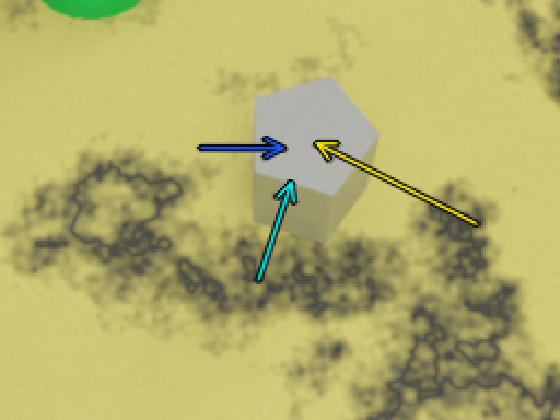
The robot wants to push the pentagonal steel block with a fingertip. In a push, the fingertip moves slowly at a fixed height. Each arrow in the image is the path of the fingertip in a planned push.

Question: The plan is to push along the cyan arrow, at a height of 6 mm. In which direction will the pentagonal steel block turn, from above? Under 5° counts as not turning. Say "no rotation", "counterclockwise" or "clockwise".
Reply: clockwise
